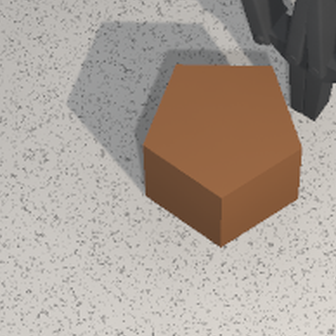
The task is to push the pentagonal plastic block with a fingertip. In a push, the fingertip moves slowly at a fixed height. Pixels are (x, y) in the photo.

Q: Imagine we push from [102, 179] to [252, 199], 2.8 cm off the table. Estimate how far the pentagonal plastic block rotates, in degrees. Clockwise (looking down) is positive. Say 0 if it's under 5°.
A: -22

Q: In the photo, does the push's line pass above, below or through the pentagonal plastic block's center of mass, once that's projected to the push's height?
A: Below it

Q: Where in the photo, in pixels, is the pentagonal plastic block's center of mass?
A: [222, 150]

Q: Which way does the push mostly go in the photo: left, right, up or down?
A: right
